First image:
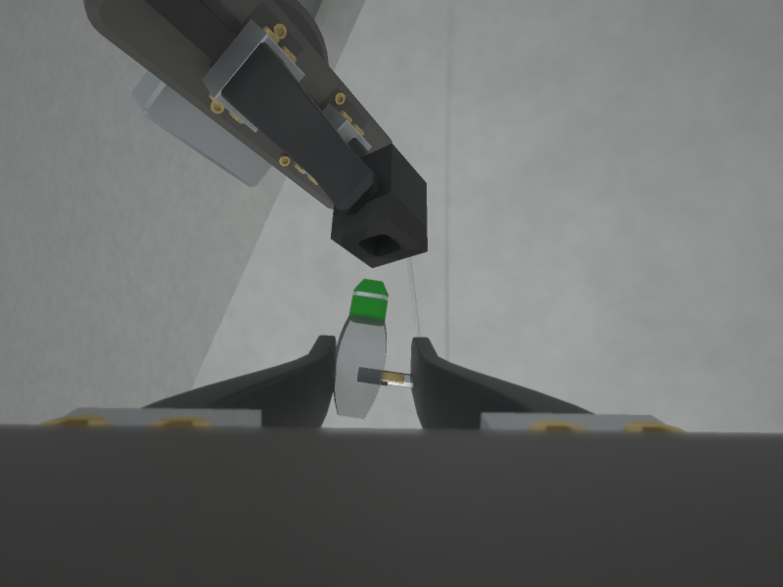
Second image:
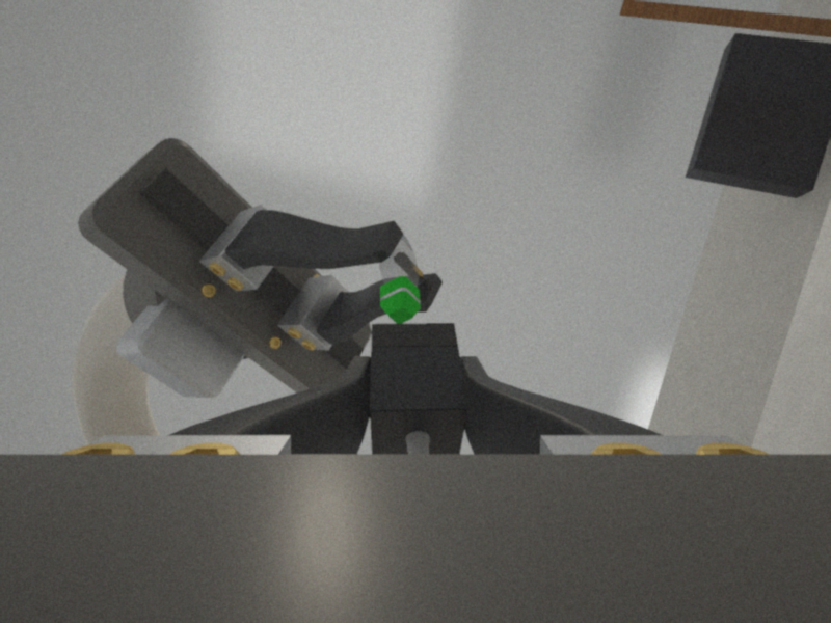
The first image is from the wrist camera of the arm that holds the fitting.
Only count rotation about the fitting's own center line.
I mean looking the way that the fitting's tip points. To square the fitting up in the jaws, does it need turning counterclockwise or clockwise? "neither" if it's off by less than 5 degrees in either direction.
neither
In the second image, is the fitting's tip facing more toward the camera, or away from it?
toward
